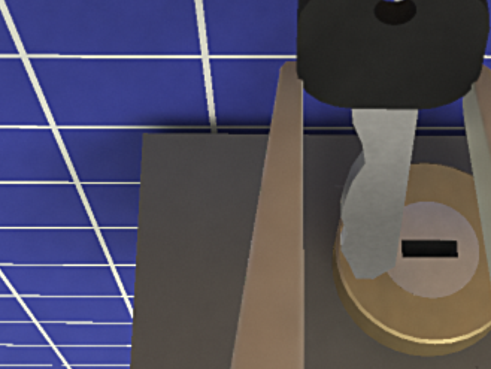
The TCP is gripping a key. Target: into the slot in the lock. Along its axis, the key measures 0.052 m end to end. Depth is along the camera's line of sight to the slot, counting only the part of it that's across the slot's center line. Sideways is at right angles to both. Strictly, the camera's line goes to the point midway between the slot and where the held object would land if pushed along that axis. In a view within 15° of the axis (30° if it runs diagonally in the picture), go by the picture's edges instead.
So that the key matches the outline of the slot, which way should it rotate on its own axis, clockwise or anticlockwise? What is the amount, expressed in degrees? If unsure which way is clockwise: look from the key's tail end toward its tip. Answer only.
1° anticlockwise
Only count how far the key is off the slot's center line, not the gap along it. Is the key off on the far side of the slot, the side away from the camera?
No
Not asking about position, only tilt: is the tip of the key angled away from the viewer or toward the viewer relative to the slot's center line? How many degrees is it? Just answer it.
14° toward
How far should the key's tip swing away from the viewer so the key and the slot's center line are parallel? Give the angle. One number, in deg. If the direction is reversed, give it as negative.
+14
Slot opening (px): (429, 248)
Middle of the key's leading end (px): (364, 271)
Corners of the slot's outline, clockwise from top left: (401, 239), (456, 240), (458, 258), (401, 257)
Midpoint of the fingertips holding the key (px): (383, 83)
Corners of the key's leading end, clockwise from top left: (355, 263), (372, 263), (373, 279), (355, 278)
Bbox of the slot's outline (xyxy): [401, 239, 458, 258]
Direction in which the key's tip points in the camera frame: [0.01, 0.67, 0.74]
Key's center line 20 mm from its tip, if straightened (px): (379, 219)
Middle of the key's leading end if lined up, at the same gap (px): (437, 230)
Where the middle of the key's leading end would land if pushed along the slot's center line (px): (359, 287)
